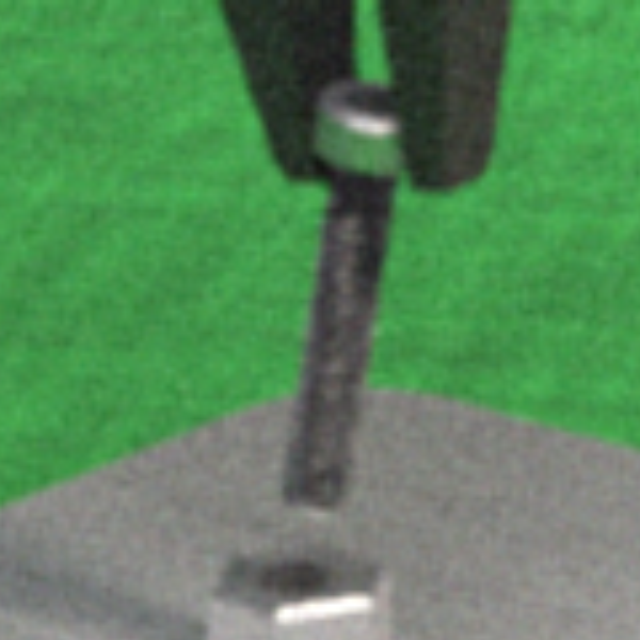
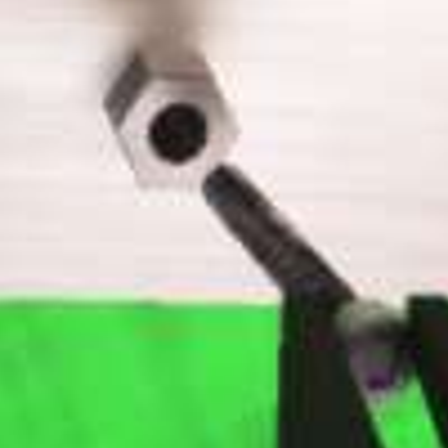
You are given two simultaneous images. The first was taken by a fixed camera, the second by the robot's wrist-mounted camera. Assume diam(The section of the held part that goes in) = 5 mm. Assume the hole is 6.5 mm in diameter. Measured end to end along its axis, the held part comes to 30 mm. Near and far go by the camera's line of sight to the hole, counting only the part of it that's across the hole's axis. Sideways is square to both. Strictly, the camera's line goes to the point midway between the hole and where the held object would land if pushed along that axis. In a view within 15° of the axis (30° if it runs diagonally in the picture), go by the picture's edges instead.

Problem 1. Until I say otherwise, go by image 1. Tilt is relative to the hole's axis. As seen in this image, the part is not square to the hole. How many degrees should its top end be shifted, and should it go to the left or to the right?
9 degrees, to the left

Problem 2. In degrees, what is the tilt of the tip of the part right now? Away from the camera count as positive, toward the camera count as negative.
+7°

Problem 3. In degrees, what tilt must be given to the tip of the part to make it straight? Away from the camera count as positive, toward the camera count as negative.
-7°

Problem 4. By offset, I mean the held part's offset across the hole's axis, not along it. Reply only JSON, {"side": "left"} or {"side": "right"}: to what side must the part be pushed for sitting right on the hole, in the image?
{"side": "left"}

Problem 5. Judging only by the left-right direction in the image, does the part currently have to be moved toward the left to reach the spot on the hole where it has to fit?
Yes

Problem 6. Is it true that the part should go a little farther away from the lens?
Yes

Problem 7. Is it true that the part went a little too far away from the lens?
No

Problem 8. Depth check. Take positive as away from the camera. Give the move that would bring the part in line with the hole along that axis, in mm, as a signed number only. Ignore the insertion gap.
+3.4
